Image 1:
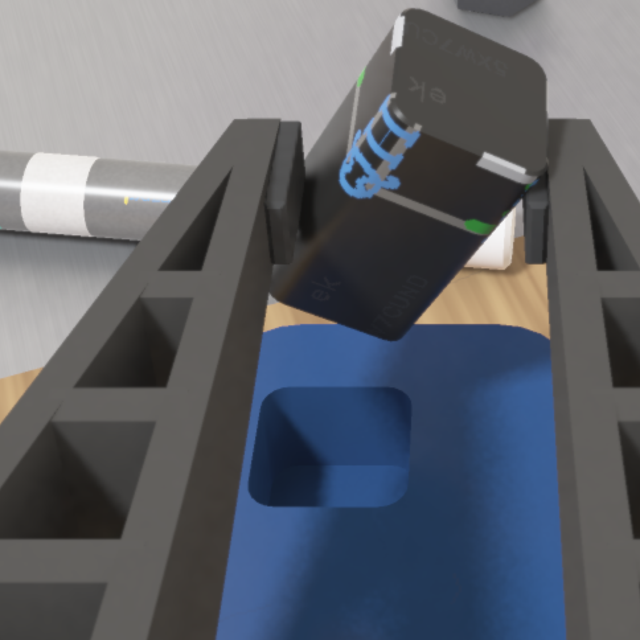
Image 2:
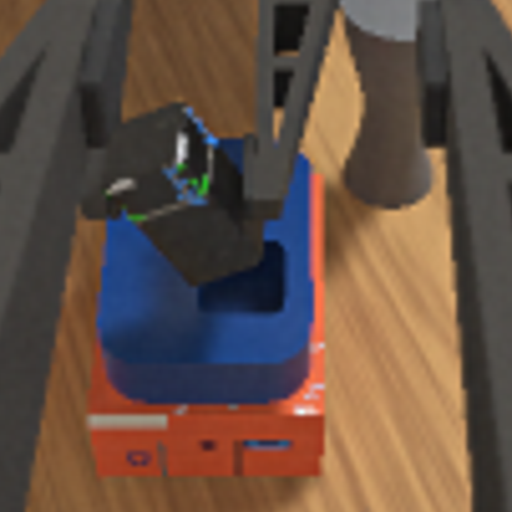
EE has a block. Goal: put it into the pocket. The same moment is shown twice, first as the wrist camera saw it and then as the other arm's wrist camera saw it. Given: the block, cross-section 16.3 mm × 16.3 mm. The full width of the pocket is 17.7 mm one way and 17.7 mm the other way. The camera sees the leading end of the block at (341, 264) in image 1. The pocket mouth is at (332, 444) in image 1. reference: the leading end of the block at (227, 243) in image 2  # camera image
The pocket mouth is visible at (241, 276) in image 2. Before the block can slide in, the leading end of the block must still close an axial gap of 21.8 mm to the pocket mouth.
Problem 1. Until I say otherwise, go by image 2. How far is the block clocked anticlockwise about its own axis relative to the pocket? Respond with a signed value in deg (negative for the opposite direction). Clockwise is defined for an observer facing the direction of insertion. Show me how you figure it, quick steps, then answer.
Across its tip, its midline runs from (190, 256) to (265, 231)
Matched to the pocket, that would run from (190, 256) to (265, 231)
So it's rolled about 0°
=> 0

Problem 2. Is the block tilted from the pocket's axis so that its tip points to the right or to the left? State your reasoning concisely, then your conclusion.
Tip at (227, 243)
20 mm back along its center line: (172, 177)
If it were straight, that would be at (224, 182)
The difference has a component of 52.7 px to the left
At about 5.61 px/mm, that's 52.7 / 5.61 = 9.4 mm
Its tail end leans asin(9.4 / 20) = 28° that way, so its tip points to the right
=> right

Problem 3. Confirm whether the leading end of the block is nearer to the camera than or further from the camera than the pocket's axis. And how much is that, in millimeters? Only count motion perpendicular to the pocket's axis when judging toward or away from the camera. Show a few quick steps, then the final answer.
Image 2: tip at (227, 243), pocket at (241, 276)
Image 1: tip at (341, 264), pocket at (332, 444)
Let g be the gap along the axis, d the offset away from image 2's camera, and s the offset to the right in image 2
s ≈ -2.4 mm
In image 2 it looks 6.2 mm out along the axis: 0.52 g + 0.85 d + 0.01 s = 6.2
In image 1 it looks 18.8 mm out along the axis: 0.66 g - 0.75 d + 0.06 s = 18.8
Solving: g = 21.8 mm, d = -6.0 mm
=> 6.0 mm nearer

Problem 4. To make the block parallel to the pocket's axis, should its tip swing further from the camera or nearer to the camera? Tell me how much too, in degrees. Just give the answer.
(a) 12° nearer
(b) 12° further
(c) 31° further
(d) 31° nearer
b

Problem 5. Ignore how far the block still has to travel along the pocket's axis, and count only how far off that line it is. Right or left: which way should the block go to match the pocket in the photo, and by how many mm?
Right, 2.4 mm

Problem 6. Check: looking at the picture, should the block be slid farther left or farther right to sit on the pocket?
Farther right

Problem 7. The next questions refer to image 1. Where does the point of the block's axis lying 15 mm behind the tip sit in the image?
(404, 181)

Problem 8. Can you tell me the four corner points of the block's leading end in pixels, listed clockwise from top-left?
(282, 182), (414, 233), (403, 349), (260, 298)

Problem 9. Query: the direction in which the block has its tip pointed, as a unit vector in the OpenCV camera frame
[-0.48, 0.59, 0.65]

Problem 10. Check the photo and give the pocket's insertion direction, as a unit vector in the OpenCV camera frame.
[0.00, 0.79, 0.62]

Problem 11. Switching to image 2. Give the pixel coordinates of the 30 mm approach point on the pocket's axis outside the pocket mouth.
(237, 191)

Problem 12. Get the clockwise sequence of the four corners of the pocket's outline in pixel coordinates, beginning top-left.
(199, 239), (285, 239), (285, 315), (195, 315)

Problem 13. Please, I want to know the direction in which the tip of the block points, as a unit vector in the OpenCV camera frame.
[0.46, 0.67, 0.59]

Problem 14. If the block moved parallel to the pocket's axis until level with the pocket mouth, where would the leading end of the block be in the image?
(231, 303)

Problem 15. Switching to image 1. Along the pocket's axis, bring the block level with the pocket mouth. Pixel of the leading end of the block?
(352, 403)

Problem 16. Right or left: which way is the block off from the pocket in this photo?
It's off to the right.
